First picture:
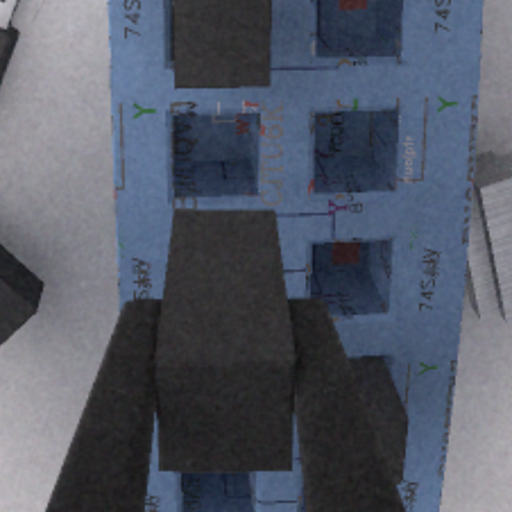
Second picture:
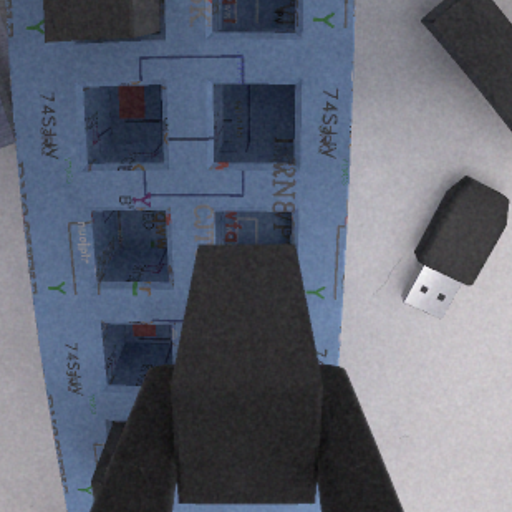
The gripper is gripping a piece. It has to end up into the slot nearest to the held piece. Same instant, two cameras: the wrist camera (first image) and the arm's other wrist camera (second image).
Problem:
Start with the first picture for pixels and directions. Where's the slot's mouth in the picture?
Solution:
(216,158)

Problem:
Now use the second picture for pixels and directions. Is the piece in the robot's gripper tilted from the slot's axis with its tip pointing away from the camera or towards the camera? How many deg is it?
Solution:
Away, 1°

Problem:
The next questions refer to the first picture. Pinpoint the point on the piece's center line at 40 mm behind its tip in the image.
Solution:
(225,405)

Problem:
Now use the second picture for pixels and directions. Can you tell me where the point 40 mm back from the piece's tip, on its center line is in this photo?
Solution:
(246,434)

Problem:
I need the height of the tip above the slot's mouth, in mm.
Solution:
30.7 mm

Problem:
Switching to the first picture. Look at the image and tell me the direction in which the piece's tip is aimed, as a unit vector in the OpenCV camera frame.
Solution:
[0.01, -0.21, 0.98]

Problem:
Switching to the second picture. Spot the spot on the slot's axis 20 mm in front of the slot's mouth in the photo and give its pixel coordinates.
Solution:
(248,290)

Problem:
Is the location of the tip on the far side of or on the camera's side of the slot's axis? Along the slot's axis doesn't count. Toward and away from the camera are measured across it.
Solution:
Camera's side

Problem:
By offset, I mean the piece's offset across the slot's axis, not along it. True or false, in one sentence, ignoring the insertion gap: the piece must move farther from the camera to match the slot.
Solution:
True, it must move farther from the camera.

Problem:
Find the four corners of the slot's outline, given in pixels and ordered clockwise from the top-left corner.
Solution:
(214,212), (293,213), (291,286), (215,285)

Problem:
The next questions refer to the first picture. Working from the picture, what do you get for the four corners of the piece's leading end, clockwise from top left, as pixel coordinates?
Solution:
(177,211), (271,211), (270,295), (179,295)

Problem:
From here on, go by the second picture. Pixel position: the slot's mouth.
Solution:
(253,250)

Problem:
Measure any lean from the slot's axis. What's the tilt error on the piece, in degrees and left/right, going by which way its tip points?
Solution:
3° left

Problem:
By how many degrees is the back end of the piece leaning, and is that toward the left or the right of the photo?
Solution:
3°, toward the right.

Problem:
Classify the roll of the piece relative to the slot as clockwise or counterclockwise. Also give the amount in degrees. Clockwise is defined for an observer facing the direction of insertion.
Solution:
0°

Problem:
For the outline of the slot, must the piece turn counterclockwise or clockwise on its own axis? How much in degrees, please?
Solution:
0°

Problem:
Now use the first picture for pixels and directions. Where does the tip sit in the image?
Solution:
(224,254)

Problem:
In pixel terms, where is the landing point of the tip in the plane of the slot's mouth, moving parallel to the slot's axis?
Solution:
(215,184)

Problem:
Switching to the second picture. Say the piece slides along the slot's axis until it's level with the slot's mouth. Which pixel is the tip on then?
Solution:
(255,226)

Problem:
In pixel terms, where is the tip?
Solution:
(246,287)
